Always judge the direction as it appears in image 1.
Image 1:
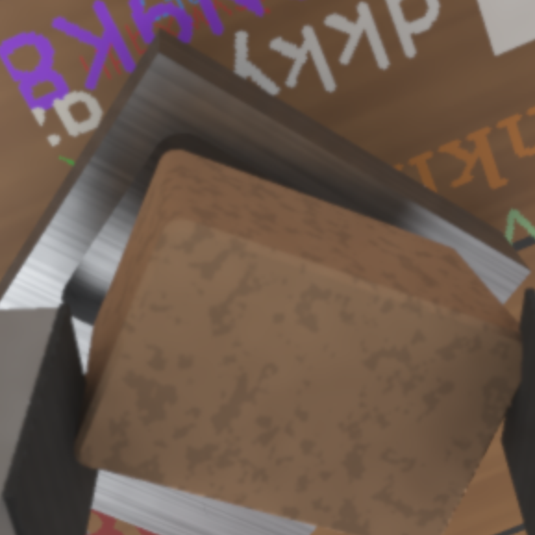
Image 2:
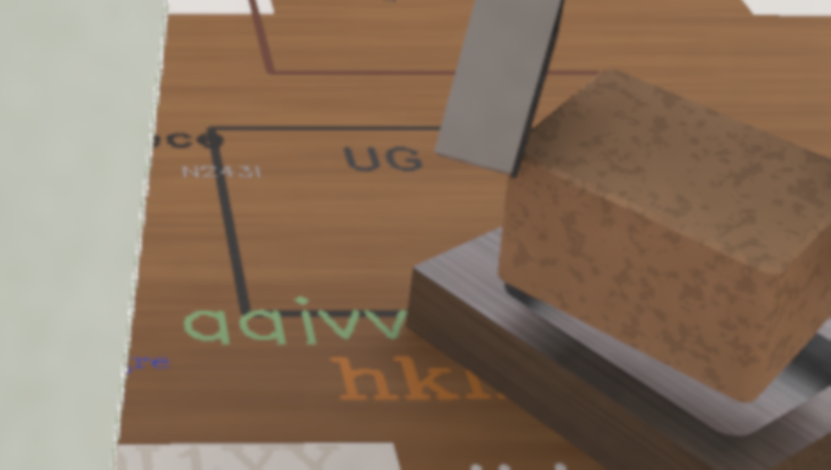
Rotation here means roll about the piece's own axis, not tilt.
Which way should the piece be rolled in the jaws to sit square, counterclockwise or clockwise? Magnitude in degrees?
counterclockwise, 25°
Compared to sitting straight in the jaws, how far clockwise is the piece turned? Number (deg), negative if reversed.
25
